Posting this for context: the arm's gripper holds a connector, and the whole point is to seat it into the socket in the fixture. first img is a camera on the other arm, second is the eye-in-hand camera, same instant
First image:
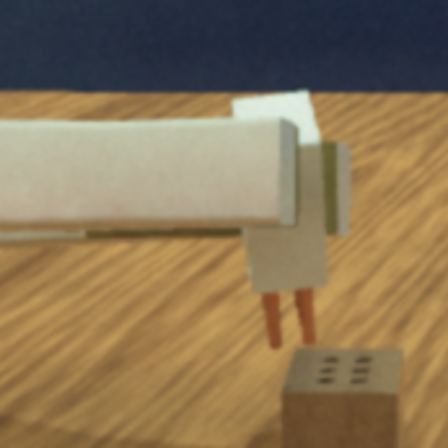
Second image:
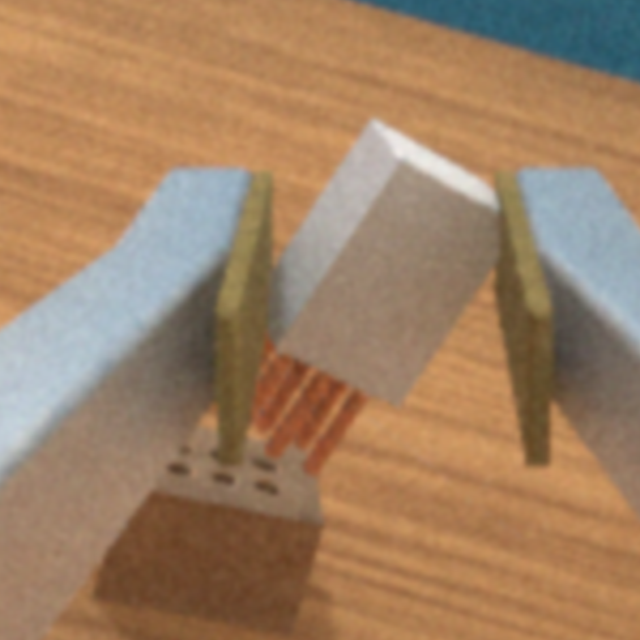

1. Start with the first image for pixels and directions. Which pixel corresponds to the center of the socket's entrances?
(344, 369)
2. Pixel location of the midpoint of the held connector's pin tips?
(288, 325)
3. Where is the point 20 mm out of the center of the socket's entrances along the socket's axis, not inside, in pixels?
(342, 244)
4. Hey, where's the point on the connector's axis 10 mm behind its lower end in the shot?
(285, 270)
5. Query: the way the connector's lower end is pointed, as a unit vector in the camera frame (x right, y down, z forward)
[0.13, 0.81, 0.57]
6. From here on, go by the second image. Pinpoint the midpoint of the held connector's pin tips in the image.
(265, 440)
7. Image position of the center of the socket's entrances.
(223, 466)
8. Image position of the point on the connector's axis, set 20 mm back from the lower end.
(367, 289)
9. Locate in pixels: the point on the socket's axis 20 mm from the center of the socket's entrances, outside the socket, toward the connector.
(269, 303)
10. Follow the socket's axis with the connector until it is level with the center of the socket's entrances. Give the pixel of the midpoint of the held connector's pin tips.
(246, 506)
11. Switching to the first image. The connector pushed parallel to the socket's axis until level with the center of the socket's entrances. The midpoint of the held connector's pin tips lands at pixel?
(290, 373)
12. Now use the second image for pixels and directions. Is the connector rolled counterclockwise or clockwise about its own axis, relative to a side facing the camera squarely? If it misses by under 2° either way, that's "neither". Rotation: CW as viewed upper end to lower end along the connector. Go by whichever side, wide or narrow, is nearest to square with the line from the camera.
Counterclockwise
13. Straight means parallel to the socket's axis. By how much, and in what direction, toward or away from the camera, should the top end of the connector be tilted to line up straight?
3° toward the camera
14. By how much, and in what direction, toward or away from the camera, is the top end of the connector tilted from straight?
3° away from the camera
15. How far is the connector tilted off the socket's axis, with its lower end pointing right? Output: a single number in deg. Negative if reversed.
-17
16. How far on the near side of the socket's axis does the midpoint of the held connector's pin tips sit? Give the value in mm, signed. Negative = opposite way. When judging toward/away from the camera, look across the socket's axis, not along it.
7.7
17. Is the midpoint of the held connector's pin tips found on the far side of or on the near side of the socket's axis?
Near side
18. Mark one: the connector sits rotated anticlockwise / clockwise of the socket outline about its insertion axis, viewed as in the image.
anticlockwise
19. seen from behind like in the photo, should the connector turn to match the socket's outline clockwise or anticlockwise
clockwise
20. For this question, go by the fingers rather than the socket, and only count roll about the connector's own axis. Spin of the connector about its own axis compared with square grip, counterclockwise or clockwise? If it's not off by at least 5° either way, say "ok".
Counterclockwise
